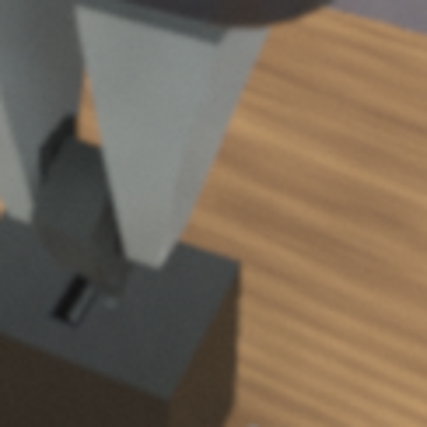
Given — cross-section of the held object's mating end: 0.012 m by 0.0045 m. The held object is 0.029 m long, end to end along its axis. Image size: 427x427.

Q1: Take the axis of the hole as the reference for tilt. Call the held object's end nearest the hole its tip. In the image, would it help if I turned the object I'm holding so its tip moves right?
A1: No
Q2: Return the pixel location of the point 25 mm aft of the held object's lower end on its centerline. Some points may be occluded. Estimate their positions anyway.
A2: (84, 198)
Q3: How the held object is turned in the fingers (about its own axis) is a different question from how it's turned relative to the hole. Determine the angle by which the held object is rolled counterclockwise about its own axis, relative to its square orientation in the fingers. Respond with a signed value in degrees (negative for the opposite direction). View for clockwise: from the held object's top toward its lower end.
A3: 0
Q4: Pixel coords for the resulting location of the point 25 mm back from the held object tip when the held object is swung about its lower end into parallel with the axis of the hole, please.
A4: (115, 148)
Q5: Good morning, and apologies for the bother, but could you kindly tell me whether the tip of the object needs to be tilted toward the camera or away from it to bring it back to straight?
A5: Toward
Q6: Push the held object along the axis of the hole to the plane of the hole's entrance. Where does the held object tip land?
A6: (123, 309)
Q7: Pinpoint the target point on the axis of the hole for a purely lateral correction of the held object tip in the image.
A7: (76, 243)
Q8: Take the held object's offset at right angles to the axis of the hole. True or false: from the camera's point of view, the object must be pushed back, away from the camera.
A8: True
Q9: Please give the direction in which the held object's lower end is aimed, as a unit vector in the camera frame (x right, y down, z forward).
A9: [0.23, 0.45, 0.86]
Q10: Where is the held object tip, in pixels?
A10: (121, 260)
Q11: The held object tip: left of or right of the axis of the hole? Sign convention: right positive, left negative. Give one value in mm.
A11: 7
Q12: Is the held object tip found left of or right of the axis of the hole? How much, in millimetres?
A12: Right, 7 mm
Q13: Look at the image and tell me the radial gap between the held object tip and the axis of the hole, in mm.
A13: 8 mm
